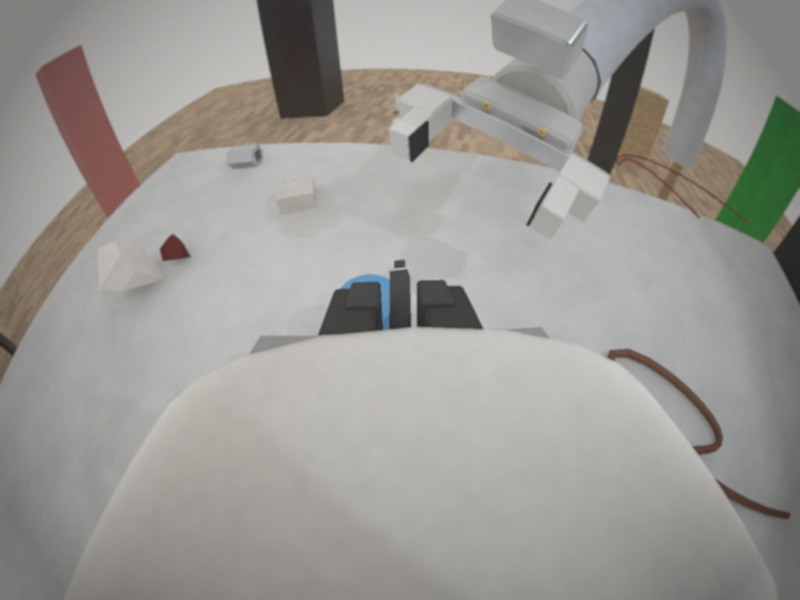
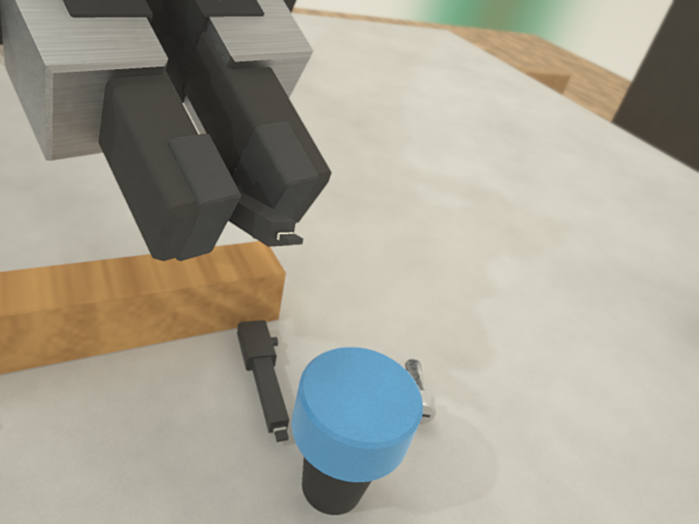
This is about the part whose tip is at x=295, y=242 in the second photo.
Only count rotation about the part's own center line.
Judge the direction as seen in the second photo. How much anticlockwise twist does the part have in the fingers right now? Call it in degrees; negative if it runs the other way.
-12
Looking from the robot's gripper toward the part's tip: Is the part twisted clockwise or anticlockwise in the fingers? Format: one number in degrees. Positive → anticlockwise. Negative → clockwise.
12
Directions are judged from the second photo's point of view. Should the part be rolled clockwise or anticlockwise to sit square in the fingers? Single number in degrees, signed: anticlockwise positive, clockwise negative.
12
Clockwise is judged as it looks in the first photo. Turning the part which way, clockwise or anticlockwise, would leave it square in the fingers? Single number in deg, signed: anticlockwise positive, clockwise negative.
-12
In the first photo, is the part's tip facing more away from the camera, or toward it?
Away
